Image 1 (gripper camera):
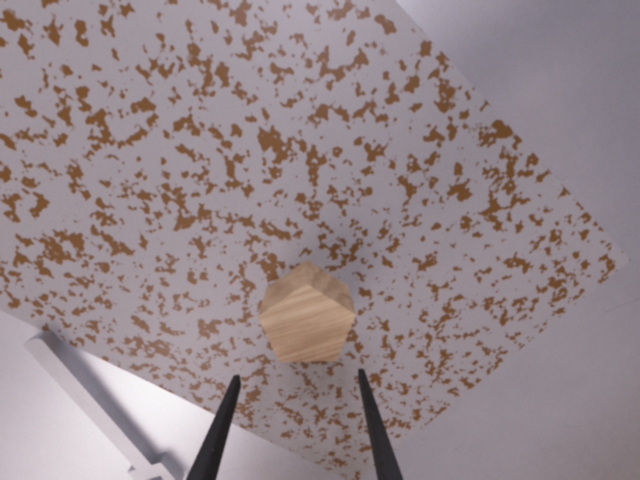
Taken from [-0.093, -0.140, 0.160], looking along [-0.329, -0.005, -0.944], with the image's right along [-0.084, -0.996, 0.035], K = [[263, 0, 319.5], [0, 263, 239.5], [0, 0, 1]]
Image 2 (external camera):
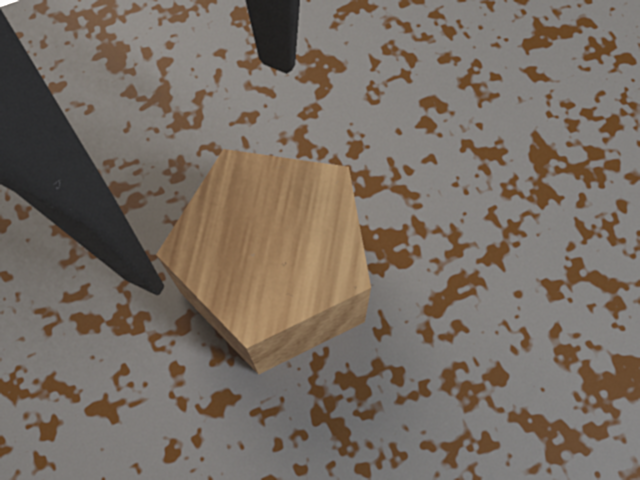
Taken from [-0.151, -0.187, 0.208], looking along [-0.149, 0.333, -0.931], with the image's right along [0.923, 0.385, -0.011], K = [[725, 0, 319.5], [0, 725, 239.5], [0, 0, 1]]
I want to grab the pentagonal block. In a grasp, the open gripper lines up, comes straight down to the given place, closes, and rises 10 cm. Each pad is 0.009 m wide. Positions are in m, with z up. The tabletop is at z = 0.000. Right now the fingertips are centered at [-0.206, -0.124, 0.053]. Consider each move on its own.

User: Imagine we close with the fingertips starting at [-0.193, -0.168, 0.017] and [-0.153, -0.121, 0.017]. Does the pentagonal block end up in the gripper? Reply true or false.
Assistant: true

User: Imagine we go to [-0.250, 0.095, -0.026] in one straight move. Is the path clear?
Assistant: No

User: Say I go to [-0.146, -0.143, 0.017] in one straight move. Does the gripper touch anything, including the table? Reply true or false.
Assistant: false
